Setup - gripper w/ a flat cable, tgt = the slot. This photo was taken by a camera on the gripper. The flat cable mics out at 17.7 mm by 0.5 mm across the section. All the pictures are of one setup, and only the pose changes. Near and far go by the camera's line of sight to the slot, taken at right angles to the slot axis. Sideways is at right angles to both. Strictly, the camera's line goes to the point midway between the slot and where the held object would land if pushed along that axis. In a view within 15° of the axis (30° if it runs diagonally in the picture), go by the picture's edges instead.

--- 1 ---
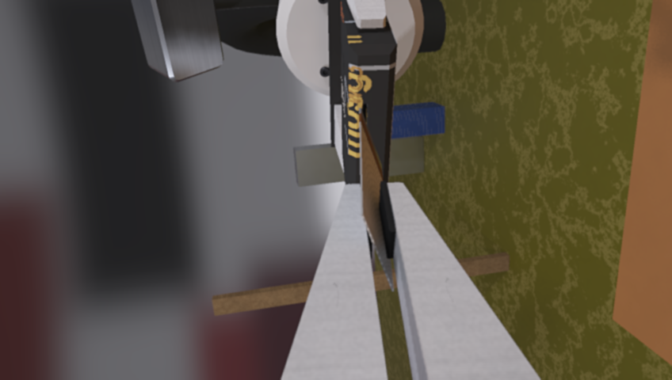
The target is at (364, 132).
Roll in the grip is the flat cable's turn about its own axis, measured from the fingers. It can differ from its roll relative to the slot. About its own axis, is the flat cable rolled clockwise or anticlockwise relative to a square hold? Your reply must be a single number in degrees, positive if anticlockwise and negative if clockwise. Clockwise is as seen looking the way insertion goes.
19
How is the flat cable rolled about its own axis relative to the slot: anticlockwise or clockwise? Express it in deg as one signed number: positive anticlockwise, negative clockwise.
20
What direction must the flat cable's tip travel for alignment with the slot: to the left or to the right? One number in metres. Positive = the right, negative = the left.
-0.0013
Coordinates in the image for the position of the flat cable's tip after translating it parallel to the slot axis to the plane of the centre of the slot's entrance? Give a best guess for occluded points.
(366, 115)
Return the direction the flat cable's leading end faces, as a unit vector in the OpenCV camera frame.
[0.03, -0.48, 0.87]

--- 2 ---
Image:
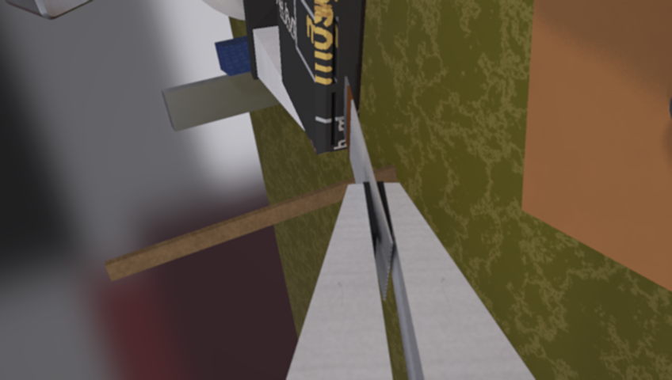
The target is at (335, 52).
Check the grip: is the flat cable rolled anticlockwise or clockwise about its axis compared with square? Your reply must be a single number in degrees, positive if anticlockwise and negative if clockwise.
-1
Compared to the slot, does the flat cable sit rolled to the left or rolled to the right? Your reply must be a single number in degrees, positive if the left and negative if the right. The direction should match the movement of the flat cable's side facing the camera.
1
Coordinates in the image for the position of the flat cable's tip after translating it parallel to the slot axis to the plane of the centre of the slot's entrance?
(337, 92)
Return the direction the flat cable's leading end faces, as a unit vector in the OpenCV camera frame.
[-0.14, -0.70, 0.70]

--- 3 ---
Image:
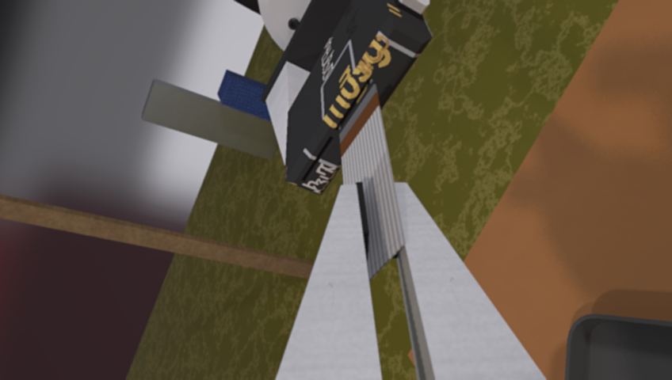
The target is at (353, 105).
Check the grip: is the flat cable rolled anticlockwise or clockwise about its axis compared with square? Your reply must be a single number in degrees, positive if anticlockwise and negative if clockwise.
-30
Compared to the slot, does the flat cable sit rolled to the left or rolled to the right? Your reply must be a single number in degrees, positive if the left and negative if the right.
0
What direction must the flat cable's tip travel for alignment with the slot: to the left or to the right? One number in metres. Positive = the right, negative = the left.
-0.0007
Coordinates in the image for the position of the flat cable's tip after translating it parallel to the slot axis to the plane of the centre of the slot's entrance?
(354, 96)
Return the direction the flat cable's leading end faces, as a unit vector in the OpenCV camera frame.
[-0.04, -0.67, 0.74]

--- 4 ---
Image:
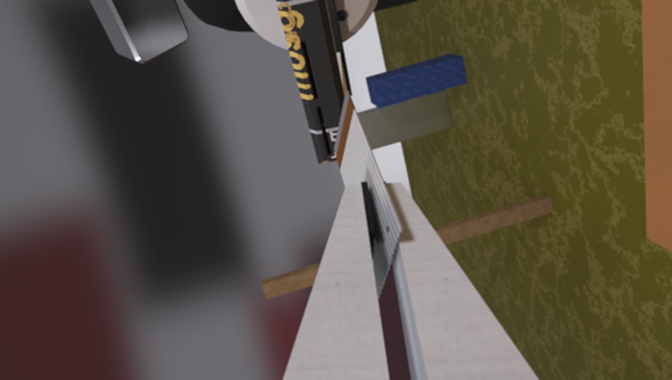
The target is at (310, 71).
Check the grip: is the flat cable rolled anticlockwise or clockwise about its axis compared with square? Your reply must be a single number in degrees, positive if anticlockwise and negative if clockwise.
-11
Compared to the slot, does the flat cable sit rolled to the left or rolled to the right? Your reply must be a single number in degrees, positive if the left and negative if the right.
-21
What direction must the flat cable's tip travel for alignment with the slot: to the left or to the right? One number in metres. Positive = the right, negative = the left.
-0.0065
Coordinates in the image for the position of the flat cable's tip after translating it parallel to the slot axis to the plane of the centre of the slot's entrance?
(334, 85)
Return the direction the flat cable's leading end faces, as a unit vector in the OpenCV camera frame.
[-0.16, -0.60, 0.78]

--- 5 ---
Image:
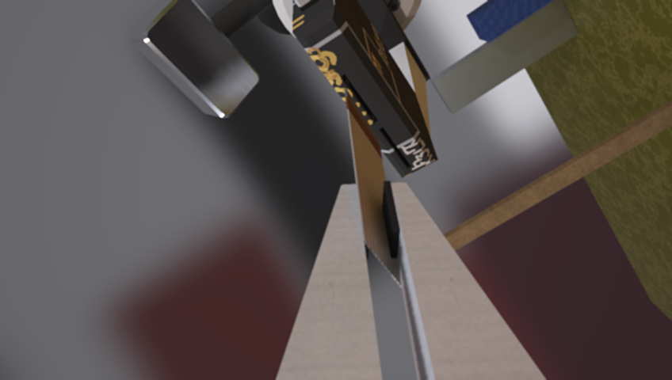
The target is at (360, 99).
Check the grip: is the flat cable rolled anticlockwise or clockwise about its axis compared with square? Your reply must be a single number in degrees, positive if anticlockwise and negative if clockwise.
30
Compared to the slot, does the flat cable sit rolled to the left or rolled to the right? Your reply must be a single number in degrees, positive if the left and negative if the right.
-3
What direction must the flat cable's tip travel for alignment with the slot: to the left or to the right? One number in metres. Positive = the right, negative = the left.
0.0003
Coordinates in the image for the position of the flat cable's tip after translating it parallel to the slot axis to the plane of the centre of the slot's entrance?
(358, 93)
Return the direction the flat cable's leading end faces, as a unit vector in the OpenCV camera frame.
[-0.05, -0.65, 0.76]

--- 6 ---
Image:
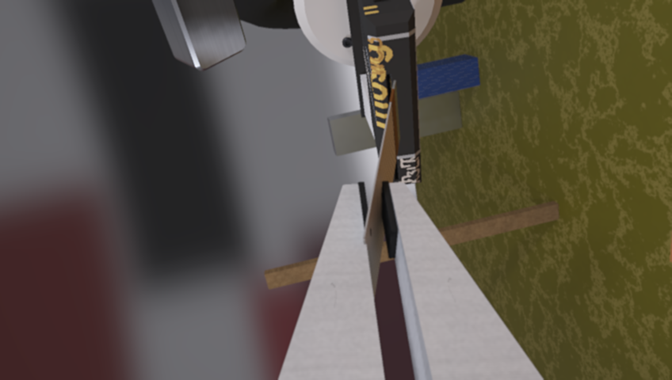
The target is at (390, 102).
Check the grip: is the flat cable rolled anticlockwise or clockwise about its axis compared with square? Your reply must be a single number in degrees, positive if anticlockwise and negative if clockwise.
8
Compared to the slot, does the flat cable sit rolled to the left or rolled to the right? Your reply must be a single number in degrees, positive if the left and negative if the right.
0
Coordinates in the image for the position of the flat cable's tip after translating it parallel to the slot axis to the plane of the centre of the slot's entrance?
(388, 79)
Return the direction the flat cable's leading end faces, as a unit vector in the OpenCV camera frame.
[0.19, -0.67, 0.72]

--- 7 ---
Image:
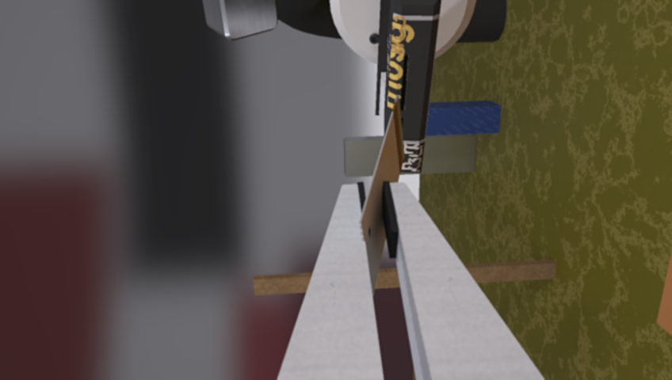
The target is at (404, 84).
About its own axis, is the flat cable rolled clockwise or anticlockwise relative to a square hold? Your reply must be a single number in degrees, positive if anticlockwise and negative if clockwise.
9
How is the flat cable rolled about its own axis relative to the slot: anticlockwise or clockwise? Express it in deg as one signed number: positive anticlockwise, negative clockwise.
9
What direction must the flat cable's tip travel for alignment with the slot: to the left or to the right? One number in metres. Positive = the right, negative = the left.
0.0018
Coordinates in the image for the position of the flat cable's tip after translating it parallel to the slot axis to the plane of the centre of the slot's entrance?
(398, 84)
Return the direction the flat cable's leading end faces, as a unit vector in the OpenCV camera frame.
[0.22, -0.56, 0.80]

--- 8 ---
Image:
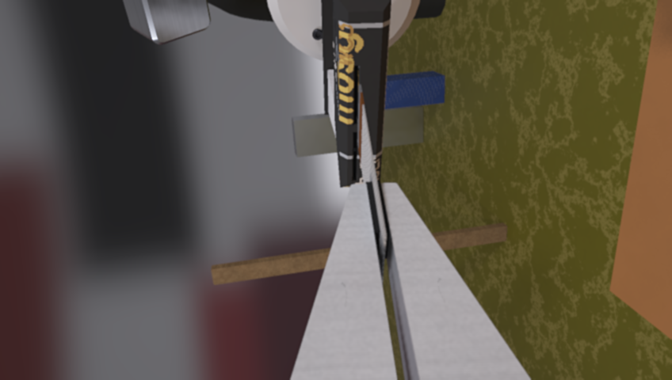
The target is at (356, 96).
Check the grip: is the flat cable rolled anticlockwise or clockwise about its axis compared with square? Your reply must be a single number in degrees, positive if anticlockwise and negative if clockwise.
0
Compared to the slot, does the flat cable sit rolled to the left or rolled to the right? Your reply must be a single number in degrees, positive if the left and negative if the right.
0
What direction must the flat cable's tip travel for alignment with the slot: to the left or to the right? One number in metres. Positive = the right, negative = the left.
0.0000
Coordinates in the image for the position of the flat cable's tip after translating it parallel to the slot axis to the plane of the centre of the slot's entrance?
(356, 96)
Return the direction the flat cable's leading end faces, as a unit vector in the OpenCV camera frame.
[-0.05, -0.65, 0.76]
